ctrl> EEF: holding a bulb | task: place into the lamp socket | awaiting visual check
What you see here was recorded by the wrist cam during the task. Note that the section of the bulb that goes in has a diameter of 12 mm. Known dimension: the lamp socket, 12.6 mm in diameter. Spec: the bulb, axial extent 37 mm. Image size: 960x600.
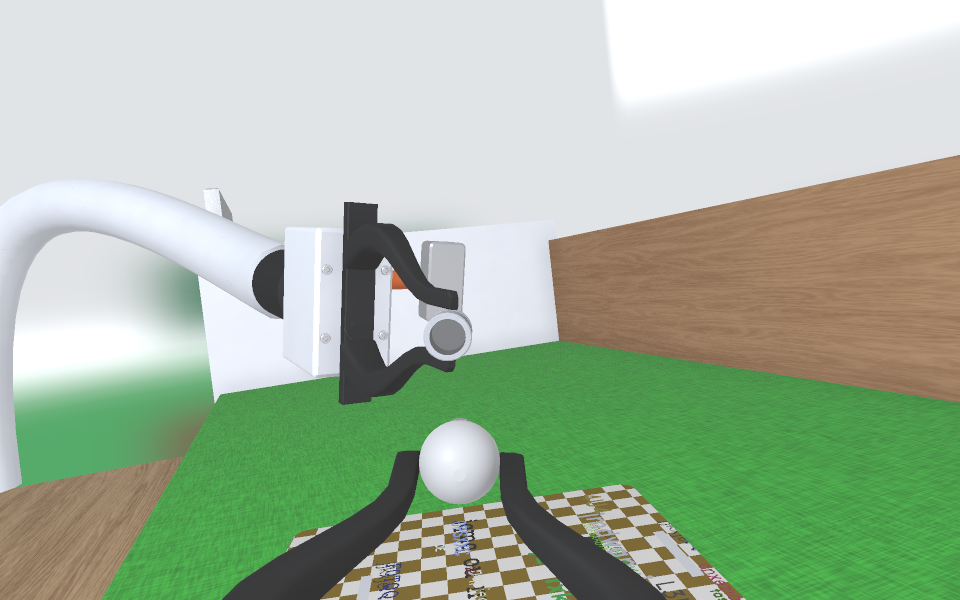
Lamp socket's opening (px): (447, 337)
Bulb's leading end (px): (460, 435)
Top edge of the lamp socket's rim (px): (447, 319)
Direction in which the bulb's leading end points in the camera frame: [-0.02, -0.05, 1.00]
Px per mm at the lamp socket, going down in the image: 2.9
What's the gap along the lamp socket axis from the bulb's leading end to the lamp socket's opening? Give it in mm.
Hard to tell from nearly end-on: roughly 6 to 28 mm. A look from the side would help.
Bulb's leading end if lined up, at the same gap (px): (445, 343)
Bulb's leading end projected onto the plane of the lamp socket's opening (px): (461, 422)
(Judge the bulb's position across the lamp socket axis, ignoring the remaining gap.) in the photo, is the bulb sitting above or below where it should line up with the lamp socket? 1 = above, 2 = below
2
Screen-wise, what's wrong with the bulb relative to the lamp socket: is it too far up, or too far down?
It's too far down on the screen.
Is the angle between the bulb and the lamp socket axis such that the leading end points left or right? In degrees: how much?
Left, 1°
